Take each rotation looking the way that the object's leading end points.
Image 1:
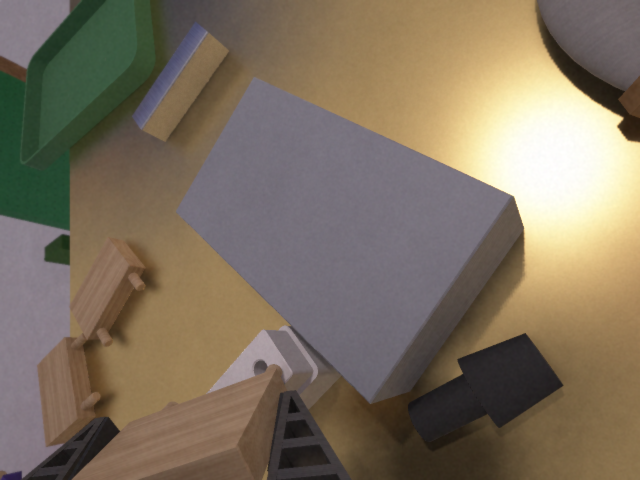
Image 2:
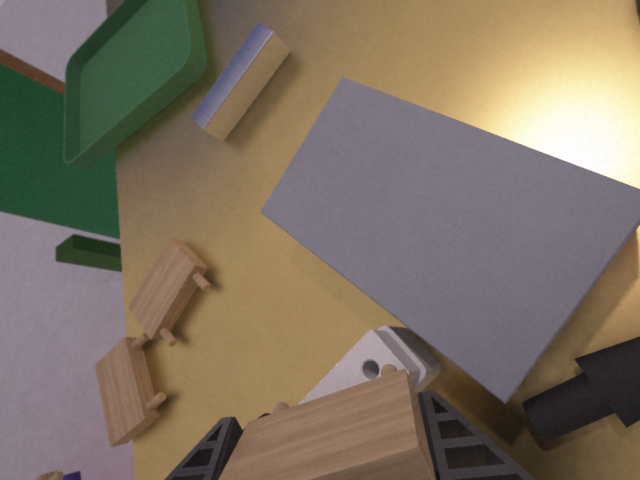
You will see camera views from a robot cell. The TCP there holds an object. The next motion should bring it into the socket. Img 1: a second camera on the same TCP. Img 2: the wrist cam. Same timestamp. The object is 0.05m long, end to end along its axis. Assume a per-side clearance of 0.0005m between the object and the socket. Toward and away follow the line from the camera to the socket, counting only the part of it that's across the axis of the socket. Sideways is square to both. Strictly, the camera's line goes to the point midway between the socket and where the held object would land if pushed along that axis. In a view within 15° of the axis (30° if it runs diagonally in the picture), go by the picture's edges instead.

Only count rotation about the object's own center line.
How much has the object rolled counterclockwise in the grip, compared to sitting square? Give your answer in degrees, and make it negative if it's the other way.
11.4

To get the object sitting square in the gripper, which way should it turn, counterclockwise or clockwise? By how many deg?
11.4° clockwise
